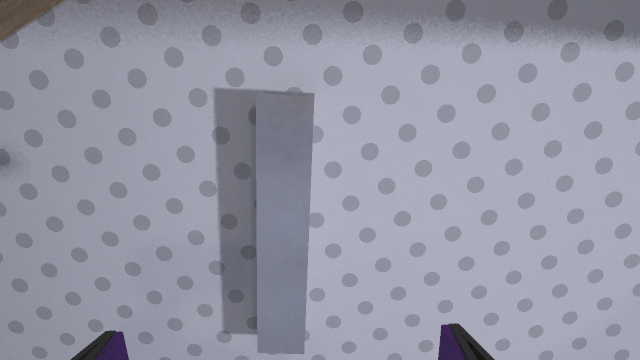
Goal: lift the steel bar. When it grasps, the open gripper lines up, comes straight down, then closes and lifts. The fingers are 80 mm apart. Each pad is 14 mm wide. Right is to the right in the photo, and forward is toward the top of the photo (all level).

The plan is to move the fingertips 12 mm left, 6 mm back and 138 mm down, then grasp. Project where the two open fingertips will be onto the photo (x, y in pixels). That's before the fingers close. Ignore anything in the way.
[218, 193] and [349, 190]

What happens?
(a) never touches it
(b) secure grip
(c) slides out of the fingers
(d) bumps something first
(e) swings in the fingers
a

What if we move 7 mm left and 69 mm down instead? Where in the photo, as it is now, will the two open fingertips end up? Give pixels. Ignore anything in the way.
[188, 234] and [374, 230]

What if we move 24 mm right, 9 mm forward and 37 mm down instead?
[245, 250] and [478, 245]

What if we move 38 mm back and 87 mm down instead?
[221, 287] and [378, 283]

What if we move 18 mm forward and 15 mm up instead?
[80, 332] and [469, 324]

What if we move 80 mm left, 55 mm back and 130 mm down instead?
[112, 271] and [240, 269]
